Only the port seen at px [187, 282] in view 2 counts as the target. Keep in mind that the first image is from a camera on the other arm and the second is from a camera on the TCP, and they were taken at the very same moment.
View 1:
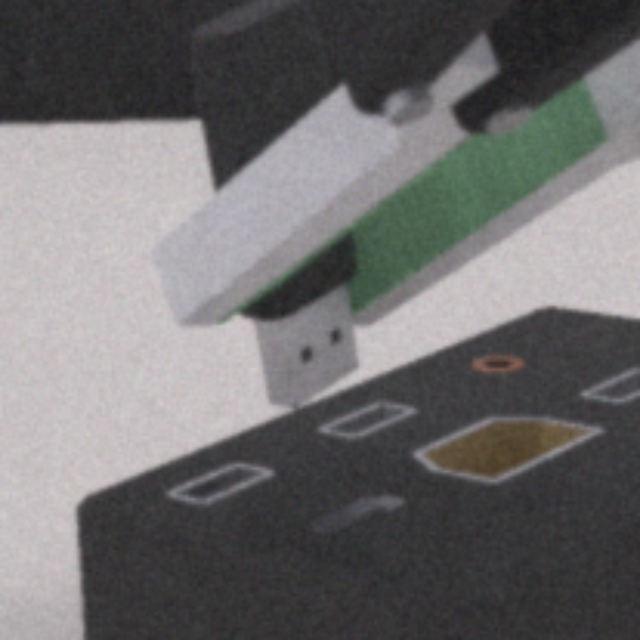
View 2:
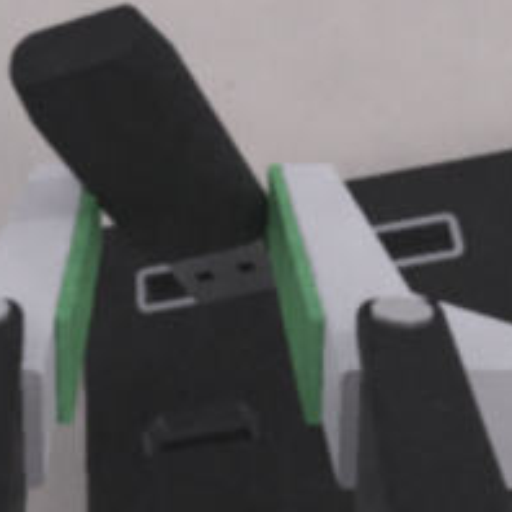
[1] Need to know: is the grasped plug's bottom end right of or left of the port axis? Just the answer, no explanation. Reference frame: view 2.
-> right
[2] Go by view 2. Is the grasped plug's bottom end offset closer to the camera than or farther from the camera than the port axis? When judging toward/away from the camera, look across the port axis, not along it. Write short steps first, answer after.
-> View 2: tip at (242, 279), port at (187, 282)
View 1: tip at (314, 386), port at (220, 483)
Let g be the gap along the axis, d the offset away from view 2's camera, and s the offset to the right in view 2
s ≈ 6.6 mm
In view 2 it looks -2.4 mm out along the axis: 0.54 g + 0.84 d - 0.03 s = -2.4
In view 1 it looks 11.1 mm out along the axis: 0.94 g + 0.15 d + 0.29 s = 11.1
Solving: g = 11.4 mm, d = -9.9 mm
Answer: closer
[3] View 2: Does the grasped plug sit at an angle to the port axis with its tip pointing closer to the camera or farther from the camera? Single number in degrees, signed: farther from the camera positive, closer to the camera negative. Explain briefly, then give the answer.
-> Tip at (242, 279)
30 mm back along its center line: (139, 136)
If it were straight, that would be at (188, 134)
The difference has a component of 19.1 px farther from the camera
At about 7.35 px/mm, that's 19.1 / 7.35 = 2.6 mm
Its top leans asin(2.6 / 30) = 5° that way, so its tip points closer to the camera
Answer: -5
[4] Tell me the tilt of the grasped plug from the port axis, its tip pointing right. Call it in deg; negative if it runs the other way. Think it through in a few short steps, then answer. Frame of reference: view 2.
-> Tip at (242, 279)
30 mm back along its center line: (139, 136)
If it were straight, that would be at (188, 134)
The difference has a component of 46.5 px left
At about 9.54 px/mm, that's 46.5 / 9.54 = 4.9 mm
Its top leans asin(4.9 / 30) = 9° that way, so its tip points right
Answer: 9
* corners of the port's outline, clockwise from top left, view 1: (173, 493), (238, 466), (266, 473), (202, 500)
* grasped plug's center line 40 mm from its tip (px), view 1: (258, 60)
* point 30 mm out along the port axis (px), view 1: (212, 241)
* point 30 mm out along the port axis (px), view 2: (131, 153)
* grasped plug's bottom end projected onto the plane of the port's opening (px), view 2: (258, 323)
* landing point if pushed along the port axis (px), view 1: (315, 474)
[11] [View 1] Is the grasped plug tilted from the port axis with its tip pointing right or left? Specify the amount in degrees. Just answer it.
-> right, 9°
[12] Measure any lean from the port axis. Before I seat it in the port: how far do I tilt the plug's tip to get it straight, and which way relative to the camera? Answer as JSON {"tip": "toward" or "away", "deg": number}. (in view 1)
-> {"tip": "toward", "deg": 6}
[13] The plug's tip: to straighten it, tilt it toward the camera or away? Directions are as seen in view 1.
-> Toward, by 6°.
